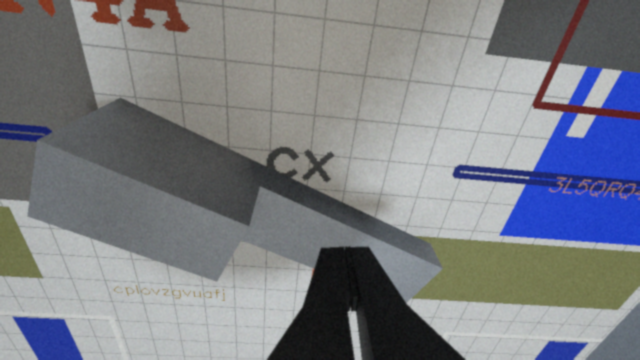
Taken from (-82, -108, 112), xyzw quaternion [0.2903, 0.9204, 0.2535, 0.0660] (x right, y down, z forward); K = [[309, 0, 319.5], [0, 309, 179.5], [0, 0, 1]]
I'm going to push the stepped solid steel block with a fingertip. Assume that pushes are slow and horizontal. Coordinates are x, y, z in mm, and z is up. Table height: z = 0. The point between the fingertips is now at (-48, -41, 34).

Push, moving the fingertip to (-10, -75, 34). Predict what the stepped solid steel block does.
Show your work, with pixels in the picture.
The push goes from (344, 253) to (189, 243).
In the picture, it goes mostly left.
The center of mass is at (244, 210). Projected to the push's height, it's at (233, 245).
The push's line passes through the center of mass.
Pushing left, through the center of mass, slides it with almost no turn.
Answer: It slides along with almost no turn.

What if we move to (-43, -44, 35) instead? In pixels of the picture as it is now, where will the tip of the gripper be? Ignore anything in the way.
(326, 255)

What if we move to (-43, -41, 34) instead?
(331, 259)

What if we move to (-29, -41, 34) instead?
(298, 277)

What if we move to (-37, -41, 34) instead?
(317, 267)

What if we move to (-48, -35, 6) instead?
(345, 214)

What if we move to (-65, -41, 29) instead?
(384, 219)

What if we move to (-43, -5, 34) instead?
(382, 314)
